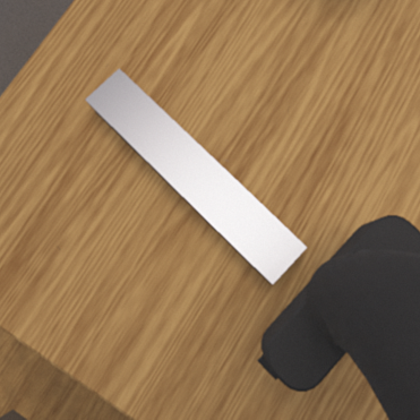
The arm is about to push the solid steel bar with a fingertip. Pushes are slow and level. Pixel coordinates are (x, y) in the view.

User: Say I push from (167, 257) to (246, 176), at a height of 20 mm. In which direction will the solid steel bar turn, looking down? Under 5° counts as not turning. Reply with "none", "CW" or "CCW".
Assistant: CCW
